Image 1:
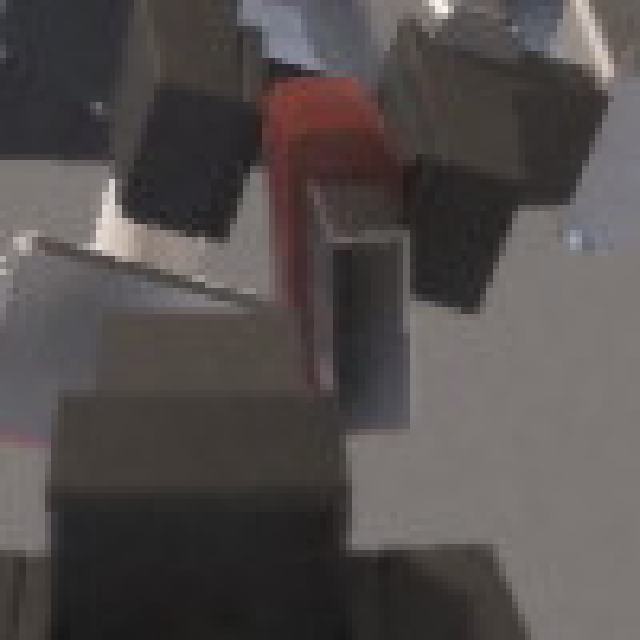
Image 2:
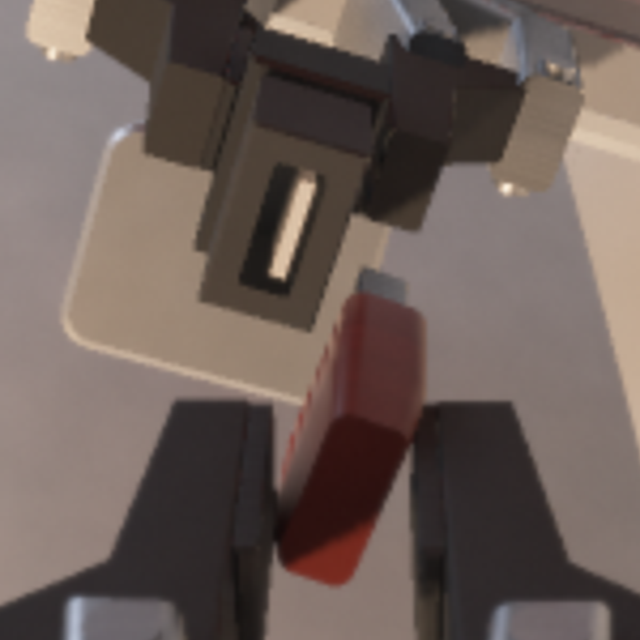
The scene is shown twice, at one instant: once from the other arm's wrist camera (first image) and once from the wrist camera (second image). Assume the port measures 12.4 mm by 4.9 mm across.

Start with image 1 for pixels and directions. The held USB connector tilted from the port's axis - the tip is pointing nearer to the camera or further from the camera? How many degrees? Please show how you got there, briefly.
Tip at [372, 336]
30 mm back along its center line: [312, 179]
If it were straight, that would be at [343, 152]
The difference has a component of 24.9 px further from the camera
At about 13.58 px/mm, that's 24.9 / 13.58 = 1.8 mm
Its back end leans asin(1.8 / 30) = 3° that way, so its tip points nearer to the camera
Answer: Nearer, 3°
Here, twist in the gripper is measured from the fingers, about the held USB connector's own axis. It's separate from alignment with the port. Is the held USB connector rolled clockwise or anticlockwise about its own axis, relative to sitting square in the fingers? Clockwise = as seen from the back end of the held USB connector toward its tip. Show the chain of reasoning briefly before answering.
Across its tip, its midline runs from [333, 340] to [412, 333]
Square in the fingers, that would run from [335, 327] to [410, 346]
So it's rolled about 20° clockwise
Answer: Clockwise
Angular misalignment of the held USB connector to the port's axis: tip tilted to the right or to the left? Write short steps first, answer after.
Tip at [372, 336]
30 mm back along its center line: [312, 179]
If it were straight, that would be at [343, 152]
The difference has a component of 32.5 px to the left
At about 14.51 px/mm, that's 32.5 / 14.51 = 2.2 mm
Its back end leans asin(2.2 / 30) = 4° that way, so its tip points to the right
Answer: Right
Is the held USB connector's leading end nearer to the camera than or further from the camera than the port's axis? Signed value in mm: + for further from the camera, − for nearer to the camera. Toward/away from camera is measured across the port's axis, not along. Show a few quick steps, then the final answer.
Tip at [372, 336], port at [203, 454]
Gap along the axis ≈ 1.2 mm
Pushed straight in, it lands at [374, 346]
Its miss has a component of 96.2 px nearer to the camera
Scale that way ≈ 15.85 px/mm
Offset = 96.2 / 15.85 = 6.1 mm
Answer: -6.1
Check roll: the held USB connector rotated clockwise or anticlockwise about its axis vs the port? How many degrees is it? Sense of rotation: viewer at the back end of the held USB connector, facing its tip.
Clockwise, 2°
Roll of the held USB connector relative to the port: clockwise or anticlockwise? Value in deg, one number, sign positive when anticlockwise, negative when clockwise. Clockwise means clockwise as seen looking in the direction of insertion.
-2
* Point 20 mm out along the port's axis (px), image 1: [205, 309]
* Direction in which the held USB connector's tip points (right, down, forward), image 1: [0.09, 0.27, -0.96]
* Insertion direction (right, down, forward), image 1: [0.02, 0.34, -0.94]
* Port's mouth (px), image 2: [282, 231]
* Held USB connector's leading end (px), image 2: [363, 330]
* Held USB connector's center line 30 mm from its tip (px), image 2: [342, 494]
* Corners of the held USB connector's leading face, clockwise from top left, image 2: [362, 264], [410, 281], [363, 395], [317, 378]
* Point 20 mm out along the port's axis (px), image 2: [268, 338]
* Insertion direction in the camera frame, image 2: [0.01, -0.37, 0.93]
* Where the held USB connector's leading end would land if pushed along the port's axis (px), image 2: [363, 324]
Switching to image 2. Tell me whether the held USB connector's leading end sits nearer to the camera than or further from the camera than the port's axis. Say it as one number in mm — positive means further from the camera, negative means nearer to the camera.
8.8
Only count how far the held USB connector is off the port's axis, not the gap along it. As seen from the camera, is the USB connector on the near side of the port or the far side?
far
